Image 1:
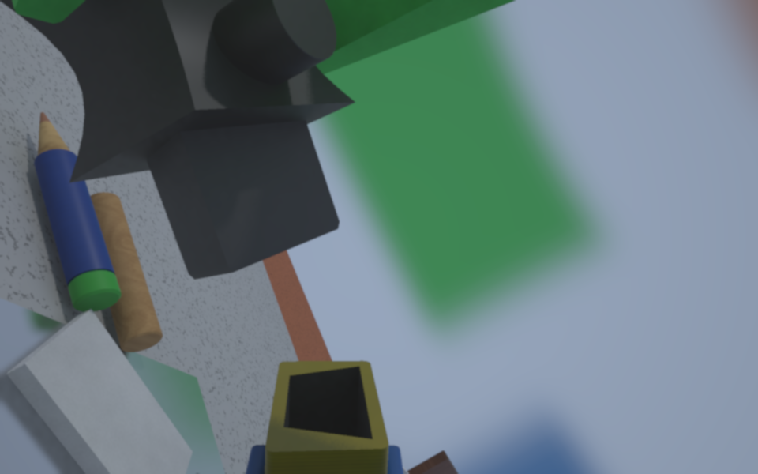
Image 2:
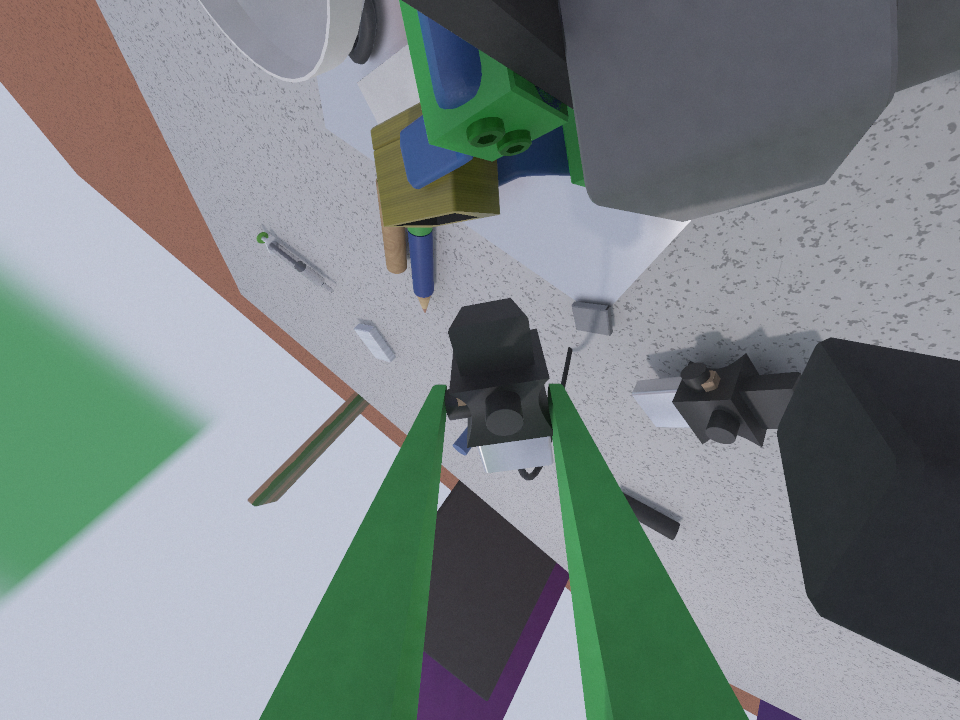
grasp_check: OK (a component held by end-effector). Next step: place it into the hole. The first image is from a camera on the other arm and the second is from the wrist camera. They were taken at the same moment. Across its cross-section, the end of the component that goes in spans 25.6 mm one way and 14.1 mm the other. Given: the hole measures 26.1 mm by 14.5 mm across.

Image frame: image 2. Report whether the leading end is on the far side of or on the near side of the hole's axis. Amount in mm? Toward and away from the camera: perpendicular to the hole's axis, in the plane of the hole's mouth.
4.2 mm to the far side

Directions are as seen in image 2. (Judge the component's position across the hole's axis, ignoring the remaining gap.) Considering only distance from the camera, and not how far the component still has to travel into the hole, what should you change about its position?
Move it closer to the camera

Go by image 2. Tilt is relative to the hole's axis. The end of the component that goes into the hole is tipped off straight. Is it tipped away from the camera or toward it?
toward

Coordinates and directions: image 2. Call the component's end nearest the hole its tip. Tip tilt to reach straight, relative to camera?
20° away from the camera.

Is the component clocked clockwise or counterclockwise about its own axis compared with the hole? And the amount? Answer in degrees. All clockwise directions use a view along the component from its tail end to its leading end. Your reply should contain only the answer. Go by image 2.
38° clockwise

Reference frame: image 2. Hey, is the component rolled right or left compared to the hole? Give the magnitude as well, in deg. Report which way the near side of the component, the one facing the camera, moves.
38° right

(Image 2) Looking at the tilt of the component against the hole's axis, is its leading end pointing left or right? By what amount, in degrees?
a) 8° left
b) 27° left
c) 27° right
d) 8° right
a

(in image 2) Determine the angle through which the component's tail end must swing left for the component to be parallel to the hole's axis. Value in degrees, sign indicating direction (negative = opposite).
8

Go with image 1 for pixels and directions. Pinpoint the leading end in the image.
(262, 256)

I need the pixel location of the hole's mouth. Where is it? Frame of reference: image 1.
(326, 398)

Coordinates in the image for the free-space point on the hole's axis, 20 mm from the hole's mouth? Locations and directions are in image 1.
(329, 295)

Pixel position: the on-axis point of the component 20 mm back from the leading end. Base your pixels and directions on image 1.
(220, 135)

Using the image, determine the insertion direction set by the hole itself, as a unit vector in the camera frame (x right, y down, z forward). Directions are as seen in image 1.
[-0.05, 0.98, 0.20]

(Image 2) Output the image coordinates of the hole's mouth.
(440, 220)

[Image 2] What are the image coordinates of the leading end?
(486, 311)

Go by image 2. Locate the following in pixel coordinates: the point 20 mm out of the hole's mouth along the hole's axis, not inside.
(447, 289)

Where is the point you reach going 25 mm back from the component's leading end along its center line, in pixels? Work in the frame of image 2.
(499, 371)

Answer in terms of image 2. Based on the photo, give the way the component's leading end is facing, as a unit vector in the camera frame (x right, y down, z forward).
[-0.20, -0.80, -0.57]

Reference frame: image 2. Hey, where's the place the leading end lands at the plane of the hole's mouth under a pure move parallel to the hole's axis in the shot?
(479, 219)

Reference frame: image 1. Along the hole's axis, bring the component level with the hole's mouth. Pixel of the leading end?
(261, 416)
